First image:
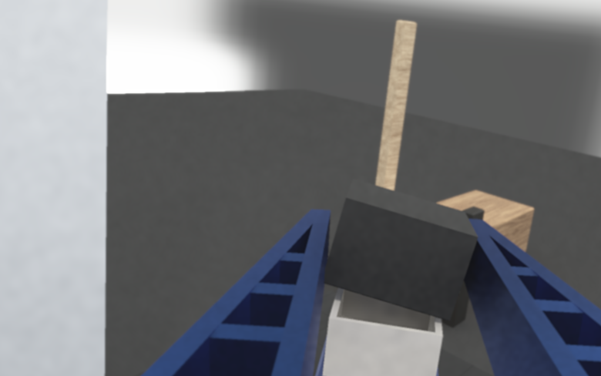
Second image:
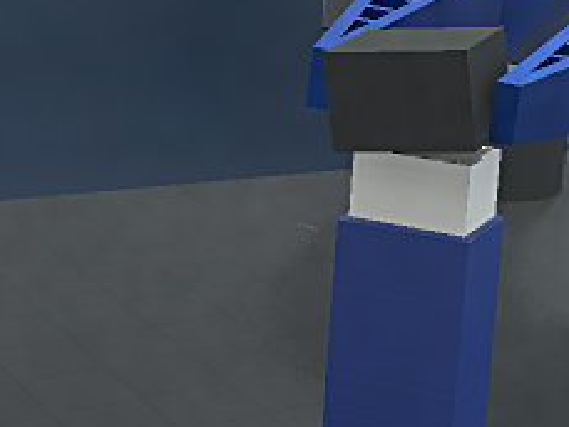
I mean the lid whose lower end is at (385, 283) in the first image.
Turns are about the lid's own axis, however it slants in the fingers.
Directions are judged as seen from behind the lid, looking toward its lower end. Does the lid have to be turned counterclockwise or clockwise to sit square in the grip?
Counterclockwise
